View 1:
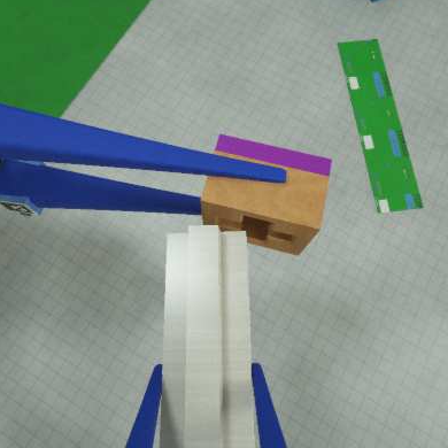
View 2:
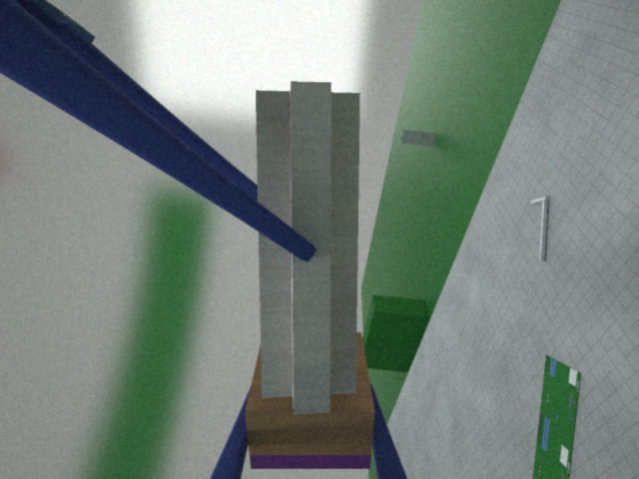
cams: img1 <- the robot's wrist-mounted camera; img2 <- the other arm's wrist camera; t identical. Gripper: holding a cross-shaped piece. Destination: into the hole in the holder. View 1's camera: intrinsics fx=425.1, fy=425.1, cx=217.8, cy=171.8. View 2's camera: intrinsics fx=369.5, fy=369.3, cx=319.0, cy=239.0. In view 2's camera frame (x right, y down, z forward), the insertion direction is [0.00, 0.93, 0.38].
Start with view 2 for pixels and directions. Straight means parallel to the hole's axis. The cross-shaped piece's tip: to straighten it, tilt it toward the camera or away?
Away, by 15°.
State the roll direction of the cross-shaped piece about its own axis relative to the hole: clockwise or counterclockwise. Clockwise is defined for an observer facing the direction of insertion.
counterclockwise
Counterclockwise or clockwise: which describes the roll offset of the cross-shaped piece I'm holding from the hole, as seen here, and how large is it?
Counterclockwise, 6°.
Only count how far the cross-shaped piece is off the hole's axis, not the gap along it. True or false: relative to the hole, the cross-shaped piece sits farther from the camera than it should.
False
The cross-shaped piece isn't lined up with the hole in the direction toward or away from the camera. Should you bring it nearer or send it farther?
Farther
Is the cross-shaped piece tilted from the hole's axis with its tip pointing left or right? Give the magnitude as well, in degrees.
left, 1 degree
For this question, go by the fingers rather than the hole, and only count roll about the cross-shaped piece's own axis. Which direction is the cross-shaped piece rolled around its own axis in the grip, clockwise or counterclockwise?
counterclockwise
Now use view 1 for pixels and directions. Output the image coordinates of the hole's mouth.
(254, 231)
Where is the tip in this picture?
(208, 235)
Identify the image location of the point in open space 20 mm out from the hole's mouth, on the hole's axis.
(242, 284)
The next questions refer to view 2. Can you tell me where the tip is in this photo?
(308, 386)
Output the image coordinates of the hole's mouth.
(311, 366)
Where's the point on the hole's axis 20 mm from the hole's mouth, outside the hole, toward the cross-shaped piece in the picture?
(310, 319)
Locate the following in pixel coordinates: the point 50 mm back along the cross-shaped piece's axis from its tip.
(307, 227)
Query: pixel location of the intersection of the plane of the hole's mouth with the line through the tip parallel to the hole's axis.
(308, 401)
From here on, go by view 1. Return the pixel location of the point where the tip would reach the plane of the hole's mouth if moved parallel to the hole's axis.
(212, 220)
